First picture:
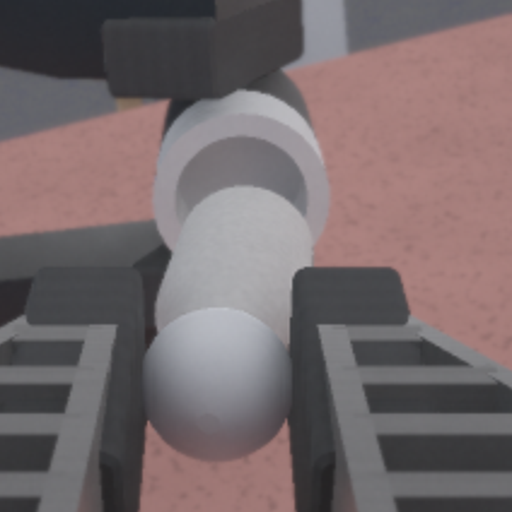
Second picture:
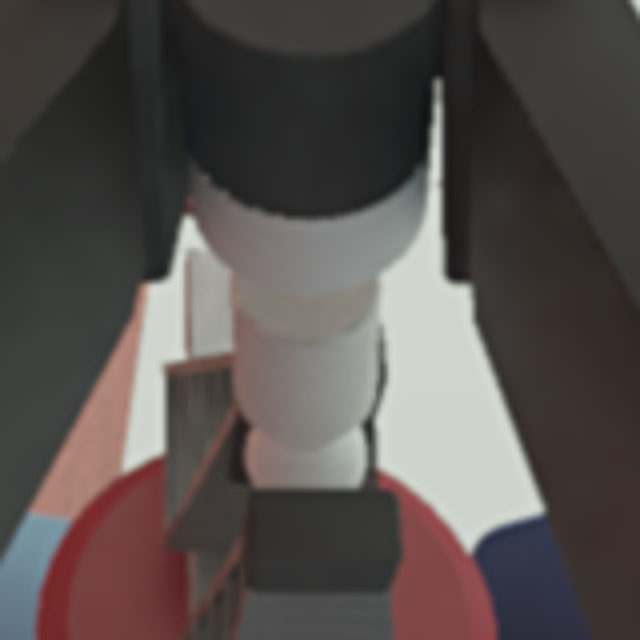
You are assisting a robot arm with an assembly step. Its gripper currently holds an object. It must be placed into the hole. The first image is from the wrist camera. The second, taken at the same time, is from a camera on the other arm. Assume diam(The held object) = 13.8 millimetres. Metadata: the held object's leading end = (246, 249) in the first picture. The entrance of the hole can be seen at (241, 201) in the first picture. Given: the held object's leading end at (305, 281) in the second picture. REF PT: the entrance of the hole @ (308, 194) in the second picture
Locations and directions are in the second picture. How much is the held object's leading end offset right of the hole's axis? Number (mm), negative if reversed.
-0.3
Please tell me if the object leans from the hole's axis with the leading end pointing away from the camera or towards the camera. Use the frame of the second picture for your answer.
Away
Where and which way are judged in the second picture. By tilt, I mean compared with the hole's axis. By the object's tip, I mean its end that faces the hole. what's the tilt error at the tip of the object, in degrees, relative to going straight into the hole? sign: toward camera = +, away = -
-6°
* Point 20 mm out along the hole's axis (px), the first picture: (245, 267)
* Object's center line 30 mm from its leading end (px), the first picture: (216, 387)
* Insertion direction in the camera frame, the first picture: [0.00, -0.48, 0.88]
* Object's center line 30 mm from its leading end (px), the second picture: (306, 457)
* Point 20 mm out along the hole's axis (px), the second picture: (308, 315)
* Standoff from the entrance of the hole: 14.3 mm
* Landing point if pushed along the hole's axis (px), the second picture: (305, 191)
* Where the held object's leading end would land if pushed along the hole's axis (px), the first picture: (243, 203)
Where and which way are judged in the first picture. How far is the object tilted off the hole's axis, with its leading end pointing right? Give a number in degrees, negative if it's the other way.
6
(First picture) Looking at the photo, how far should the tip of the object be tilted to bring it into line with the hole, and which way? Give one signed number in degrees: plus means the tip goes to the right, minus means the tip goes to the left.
-6°
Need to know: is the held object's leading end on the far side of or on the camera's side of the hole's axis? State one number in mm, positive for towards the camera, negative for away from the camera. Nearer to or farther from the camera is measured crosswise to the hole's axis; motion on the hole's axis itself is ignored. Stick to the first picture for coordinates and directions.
-0.3
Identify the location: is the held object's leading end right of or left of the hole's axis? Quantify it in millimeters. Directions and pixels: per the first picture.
Right, 0.2 mm
